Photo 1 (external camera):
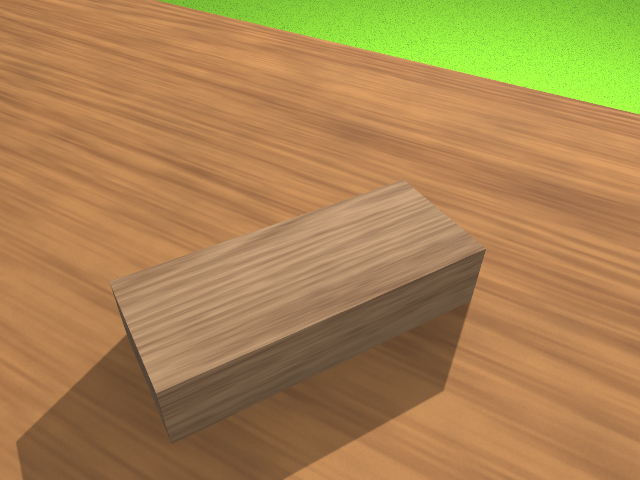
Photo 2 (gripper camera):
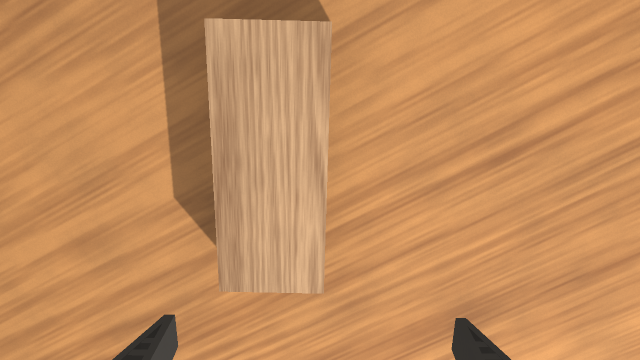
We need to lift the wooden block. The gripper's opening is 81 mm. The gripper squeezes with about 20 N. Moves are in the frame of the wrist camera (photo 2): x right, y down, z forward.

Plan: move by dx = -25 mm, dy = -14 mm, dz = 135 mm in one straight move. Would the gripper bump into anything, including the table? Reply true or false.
false

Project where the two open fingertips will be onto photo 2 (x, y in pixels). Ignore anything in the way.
(206, 231) and (344, 233)

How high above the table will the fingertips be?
14 mm
